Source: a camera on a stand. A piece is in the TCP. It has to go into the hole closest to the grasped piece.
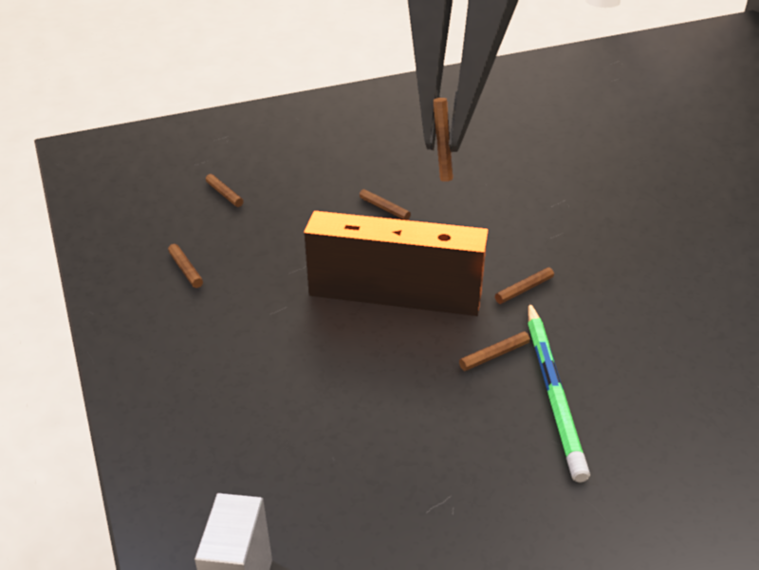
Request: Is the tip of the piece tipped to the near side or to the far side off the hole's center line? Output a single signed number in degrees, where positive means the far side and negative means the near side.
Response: -8
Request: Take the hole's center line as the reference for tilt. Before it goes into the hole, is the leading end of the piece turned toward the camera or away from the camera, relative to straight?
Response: toward
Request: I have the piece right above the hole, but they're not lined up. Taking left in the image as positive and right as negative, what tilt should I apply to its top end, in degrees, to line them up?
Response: -7°
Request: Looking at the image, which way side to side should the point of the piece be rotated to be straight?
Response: Left
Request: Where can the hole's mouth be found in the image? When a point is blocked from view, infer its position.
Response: (444, 237)
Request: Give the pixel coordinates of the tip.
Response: (446, 179)
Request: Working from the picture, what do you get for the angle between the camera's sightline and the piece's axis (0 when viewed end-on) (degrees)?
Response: 68
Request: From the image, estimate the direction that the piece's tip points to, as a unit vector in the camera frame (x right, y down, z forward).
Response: [0.12, 0.87, 0.48]
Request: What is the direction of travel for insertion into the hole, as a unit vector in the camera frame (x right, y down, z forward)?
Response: [0.00, 0.79, 0.61]
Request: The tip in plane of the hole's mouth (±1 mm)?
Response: No
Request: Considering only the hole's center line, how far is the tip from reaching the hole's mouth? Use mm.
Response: 39 mm
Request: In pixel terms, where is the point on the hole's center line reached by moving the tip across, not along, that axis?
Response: (447, 179)
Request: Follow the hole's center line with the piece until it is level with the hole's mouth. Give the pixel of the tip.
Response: (443, 236)
